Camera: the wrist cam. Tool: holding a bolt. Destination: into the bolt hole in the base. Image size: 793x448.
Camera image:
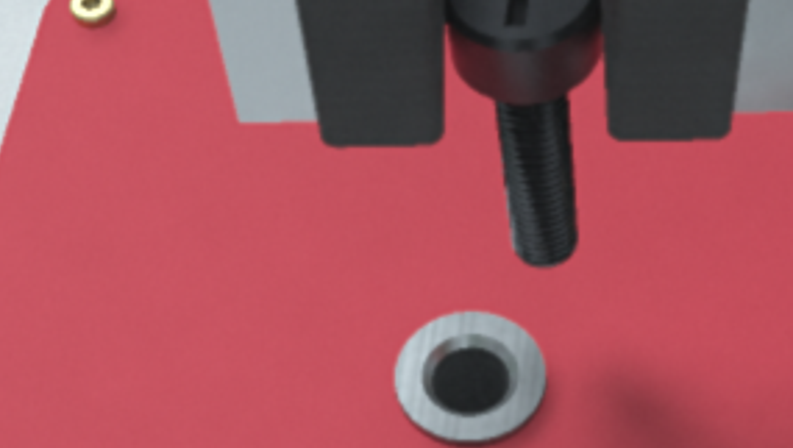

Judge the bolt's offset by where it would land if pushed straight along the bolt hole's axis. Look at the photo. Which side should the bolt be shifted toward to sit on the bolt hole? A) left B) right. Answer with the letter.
A

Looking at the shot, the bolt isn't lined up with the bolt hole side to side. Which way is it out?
Right

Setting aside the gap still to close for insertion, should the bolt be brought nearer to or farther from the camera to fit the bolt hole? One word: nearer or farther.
nearer

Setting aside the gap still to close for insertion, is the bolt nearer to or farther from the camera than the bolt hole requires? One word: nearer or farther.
farther

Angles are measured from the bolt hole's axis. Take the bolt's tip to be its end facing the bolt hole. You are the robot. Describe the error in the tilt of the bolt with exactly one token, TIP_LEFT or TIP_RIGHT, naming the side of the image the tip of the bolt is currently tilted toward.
TIP_RIGHT

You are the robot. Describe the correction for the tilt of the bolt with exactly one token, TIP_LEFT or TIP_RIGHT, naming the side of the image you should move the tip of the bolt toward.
TIP_LEFT
